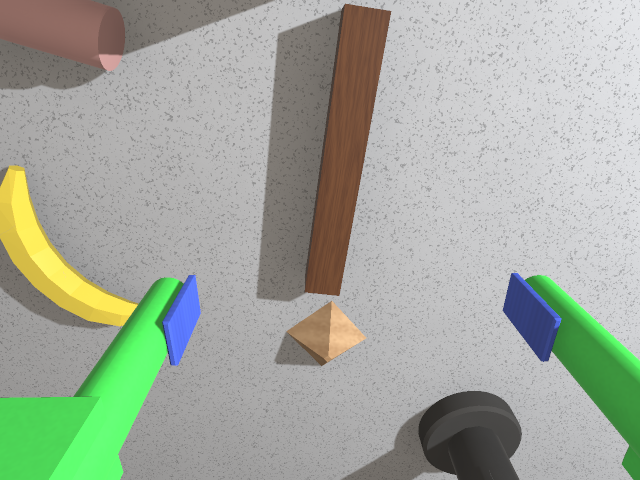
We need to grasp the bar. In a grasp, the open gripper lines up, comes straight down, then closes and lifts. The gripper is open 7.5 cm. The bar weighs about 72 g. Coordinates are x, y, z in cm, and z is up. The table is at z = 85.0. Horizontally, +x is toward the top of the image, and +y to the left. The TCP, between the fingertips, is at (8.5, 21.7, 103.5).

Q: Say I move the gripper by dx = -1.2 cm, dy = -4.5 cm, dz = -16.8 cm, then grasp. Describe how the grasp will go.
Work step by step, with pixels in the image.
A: Open fingertips: (338, 168) and (454, 168)
Their height above the table: 1.7 cm
Way in: a finger hits the bar at (337, 180).
Answer: A finger hits the bar on the way in.

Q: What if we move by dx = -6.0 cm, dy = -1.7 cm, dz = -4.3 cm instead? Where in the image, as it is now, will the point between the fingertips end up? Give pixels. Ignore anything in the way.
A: (380, 360)

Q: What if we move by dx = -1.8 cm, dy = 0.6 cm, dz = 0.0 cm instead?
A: (329, 352)

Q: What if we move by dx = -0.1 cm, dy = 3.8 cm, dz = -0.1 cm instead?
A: (199, 295)
